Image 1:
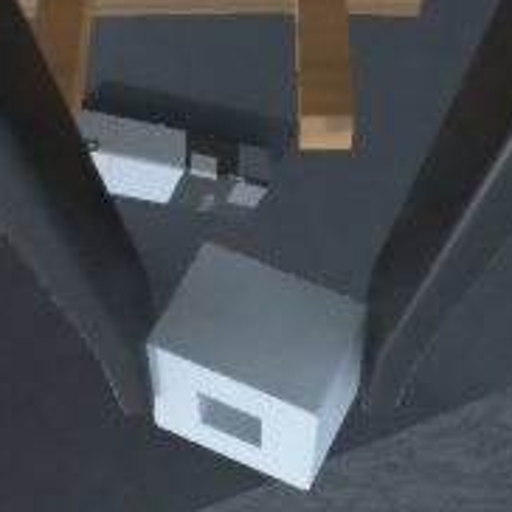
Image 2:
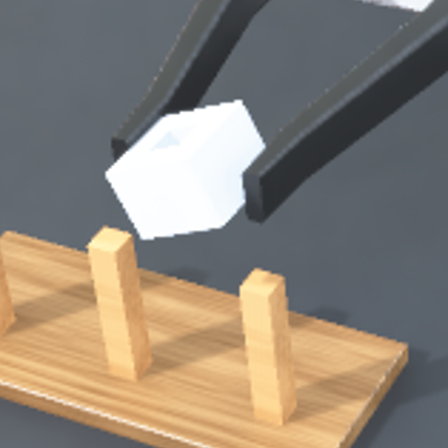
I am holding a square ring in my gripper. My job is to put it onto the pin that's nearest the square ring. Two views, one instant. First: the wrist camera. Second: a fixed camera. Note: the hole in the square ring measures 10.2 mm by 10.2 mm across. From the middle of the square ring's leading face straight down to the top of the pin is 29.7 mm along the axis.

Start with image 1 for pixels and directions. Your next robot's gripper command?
Tilt the square ring's back end 25° right and 3° to the far side, pivoting on its leading end. Move the square ring 0.0072 m right and 0.0078 m to the near side. Then guide it straight on.

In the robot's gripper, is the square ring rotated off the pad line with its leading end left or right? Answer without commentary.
right
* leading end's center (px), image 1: (285, 319)
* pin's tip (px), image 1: (326, 133)
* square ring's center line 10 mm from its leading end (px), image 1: (256, 371)
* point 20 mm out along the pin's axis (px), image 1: (330, 236)
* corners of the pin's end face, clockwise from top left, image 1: (301, 116), (354, 117), (350, 149), (299, 149)
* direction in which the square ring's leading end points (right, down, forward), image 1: [0.43, -0.80, 0.42]
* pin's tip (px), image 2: (261, 282)
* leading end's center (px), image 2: (209, 203)
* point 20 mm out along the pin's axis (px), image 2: (254, 221)
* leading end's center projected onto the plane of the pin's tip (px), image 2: (221, 295)
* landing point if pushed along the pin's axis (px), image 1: (282, 163)

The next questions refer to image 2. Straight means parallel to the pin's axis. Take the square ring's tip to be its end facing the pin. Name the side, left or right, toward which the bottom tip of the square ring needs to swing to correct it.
left

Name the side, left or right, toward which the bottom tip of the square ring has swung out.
right

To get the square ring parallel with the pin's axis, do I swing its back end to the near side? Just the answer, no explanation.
yes

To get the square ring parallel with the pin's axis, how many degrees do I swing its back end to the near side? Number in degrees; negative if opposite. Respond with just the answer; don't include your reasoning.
16
